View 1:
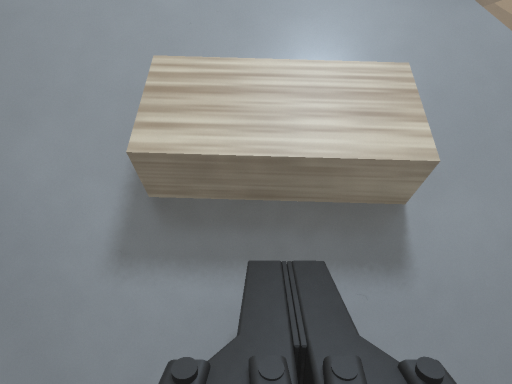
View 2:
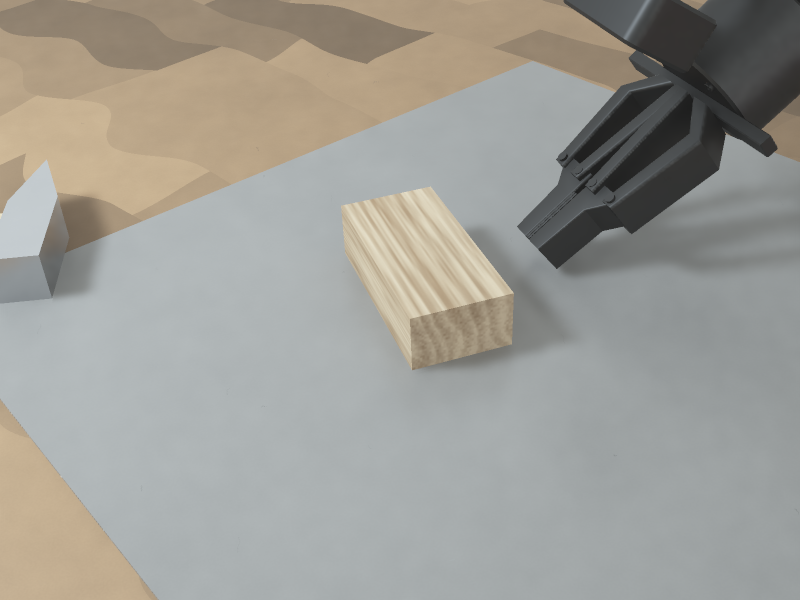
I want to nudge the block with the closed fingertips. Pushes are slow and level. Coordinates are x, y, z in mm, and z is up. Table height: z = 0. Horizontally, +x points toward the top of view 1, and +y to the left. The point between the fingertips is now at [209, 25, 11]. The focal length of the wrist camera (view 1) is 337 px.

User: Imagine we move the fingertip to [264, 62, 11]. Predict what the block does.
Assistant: It slides, and turns clockwise by about 25° (seen from above).

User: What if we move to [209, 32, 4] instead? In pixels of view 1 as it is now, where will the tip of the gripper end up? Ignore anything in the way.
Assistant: [263, 292]

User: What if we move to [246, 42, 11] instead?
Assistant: [232, 182]

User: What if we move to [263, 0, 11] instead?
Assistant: [344, 144]
